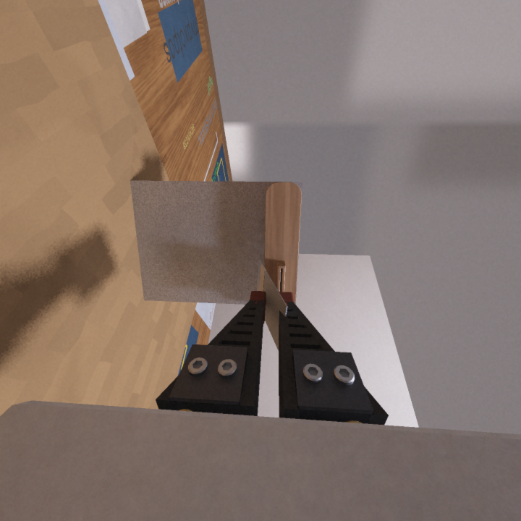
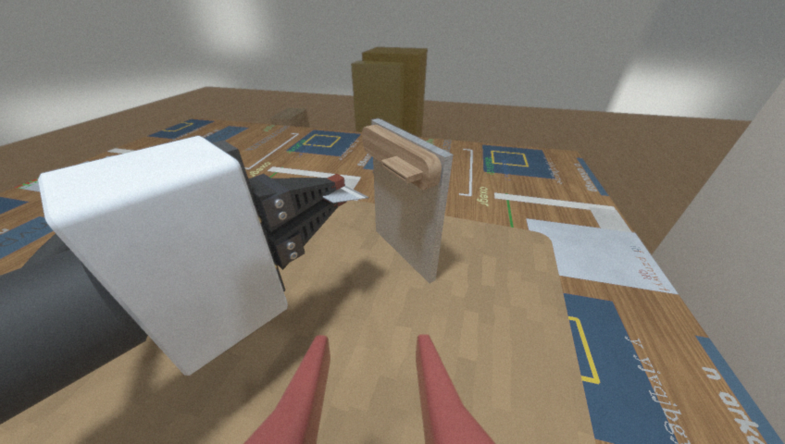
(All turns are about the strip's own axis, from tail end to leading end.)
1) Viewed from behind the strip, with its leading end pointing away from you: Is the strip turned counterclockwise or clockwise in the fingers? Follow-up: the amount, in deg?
4° clockwise

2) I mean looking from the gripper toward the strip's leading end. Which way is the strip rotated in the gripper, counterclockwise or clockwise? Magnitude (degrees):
4° clockwise
